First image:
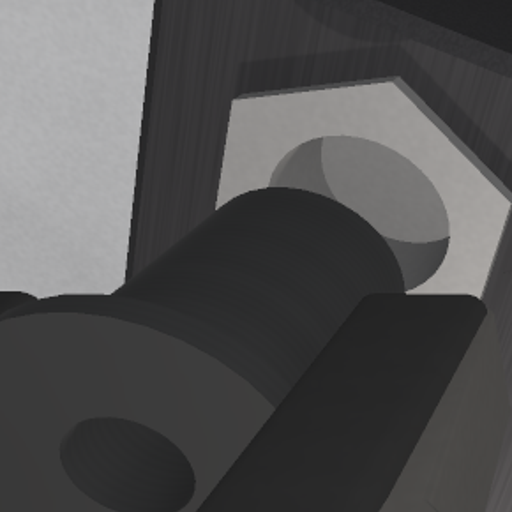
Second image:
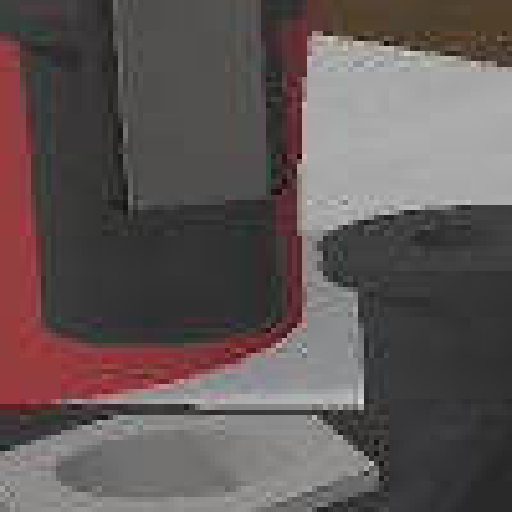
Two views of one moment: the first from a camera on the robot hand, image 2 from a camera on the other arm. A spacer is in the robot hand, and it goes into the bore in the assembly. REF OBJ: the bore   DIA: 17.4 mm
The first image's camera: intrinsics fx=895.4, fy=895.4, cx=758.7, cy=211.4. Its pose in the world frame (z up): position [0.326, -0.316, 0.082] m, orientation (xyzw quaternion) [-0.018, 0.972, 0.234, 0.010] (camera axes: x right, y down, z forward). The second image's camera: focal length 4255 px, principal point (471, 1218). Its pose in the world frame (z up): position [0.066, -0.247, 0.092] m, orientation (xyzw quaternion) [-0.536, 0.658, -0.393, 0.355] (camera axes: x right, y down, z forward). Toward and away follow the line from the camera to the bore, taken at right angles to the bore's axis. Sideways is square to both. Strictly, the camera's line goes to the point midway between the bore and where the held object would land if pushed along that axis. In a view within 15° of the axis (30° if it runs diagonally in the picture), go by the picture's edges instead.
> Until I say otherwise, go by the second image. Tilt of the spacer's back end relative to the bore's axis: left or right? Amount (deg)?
0°
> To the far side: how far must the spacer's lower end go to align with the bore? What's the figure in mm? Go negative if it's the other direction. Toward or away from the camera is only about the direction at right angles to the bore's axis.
-0.1
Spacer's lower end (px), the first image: (303, 278)
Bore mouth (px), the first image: (359, 219)
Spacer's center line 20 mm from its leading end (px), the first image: (157, 436)
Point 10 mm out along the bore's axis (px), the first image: (309, 273)
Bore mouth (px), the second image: (174, 463)
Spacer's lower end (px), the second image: (162, 314)
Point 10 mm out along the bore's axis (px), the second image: (163, 326)
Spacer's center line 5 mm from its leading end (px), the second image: (157, 244)
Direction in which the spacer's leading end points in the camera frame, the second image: [0.04, 0.89, 0.44]
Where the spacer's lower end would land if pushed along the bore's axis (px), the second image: (174, 463)
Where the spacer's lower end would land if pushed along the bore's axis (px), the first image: (358, 219)
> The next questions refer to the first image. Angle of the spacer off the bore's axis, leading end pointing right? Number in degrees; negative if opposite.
0
